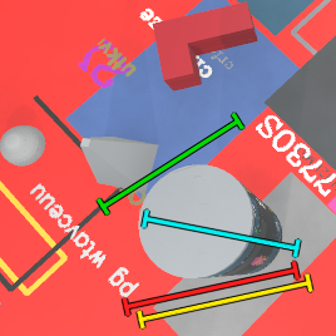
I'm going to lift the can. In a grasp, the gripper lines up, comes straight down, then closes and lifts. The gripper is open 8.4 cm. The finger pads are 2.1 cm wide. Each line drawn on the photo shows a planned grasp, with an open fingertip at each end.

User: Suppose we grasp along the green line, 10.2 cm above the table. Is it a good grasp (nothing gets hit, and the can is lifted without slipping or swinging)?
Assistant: No.
